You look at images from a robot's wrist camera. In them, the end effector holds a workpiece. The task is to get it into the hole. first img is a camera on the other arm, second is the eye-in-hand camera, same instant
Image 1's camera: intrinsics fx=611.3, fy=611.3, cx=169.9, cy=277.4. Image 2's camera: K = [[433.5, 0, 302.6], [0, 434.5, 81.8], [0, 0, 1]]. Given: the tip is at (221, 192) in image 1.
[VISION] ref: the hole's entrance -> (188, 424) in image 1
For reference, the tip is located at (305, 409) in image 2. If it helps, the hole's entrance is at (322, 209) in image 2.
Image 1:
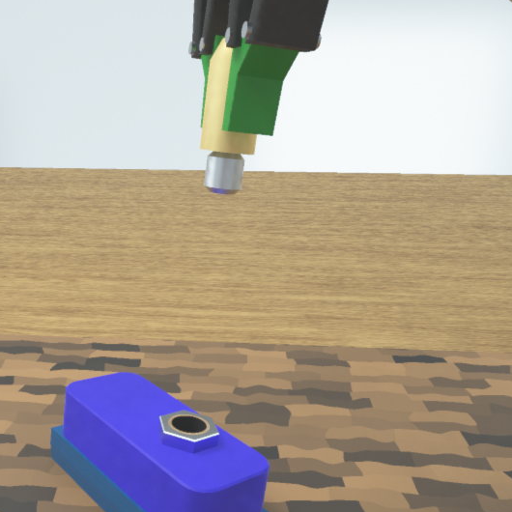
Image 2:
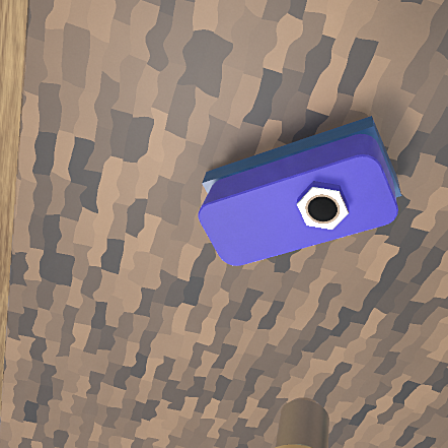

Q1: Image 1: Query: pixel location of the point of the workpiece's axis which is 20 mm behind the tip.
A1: (229, 133)
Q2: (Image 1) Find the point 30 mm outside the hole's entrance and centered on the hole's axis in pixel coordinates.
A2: (198, 351)
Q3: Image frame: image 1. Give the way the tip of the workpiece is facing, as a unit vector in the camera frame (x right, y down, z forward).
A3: [-0.11, 0.97, 0.24]
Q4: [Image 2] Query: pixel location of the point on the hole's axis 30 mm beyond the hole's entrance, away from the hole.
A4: (318, 255)
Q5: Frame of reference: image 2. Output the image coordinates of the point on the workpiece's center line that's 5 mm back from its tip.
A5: (303, 430)
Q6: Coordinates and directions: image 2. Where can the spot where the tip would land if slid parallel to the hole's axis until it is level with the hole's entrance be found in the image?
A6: (322, 207)
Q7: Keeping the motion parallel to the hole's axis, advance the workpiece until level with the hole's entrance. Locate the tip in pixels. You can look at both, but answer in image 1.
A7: (191, 424)
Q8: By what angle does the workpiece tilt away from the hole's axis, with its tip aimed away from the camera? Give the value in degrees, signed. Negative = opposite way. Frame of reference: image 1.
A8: -1
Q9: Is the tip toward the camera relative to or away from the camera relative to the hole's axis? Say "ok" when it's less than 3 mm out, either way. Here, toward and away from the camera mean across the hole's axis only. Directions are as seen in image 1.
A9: ok
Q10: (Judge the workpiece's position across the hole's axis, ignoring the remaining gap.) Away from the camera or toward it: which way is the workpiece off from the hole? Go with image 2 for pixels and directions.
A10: toward
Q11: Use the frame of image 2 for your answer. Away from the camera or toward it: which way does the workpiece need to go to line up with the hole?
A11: away
